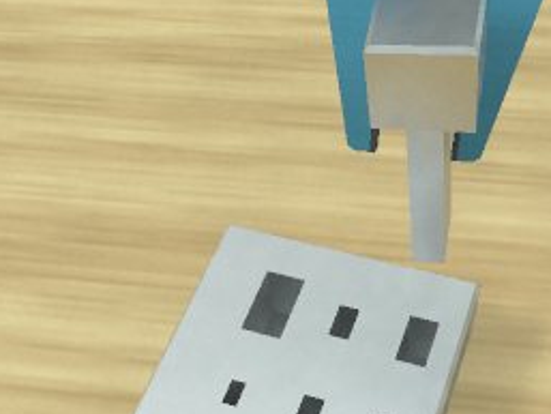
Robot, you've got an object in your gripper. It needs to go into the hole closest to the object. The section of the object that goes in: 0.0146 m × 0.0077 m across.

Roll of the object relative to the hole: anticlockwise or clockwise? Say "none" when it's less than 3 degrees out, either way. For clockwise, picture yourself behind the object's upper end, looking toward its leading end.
anticlockwise
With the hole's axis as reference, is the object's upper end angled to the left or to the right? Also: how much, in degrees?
4.5 degrees left
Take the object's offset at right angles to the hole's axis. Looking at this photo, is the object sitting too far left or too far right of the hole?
It's sitting too far right.
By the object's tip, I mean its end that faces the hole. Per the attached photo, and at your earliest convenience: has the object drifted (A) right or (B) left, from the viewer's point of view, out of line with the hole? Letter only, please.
A
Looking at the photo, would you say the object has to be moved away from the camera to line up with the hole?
No
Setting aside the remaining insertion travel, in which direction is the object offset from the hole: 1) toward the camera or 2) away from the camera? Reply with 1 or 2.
2
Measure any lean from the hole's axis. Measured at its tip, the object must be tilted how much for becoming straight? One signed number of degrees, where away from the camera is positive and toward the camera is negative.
-2.7°
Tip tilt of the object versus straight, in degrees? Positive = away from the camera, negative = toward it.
+2.7°
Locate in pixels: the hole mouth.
[417, 341]
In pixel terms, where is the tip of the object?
[432, 238]
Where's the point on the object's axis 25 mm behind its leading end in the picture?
[430, 169]
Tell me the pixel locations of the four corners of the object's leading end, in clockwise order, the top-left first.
[420, 213], [451, 215], [444, 263], [412, 261]
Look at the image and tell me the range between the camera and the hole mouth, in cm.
25.5 cm
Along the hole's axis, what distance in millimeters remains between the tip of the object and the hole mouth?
39.1 mm
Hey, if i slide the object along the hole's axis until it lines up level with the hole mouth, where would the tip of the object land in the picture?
[422, 327]
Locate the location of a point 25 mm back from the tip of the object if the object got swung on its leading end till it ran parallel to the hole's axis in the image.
[440, 165]
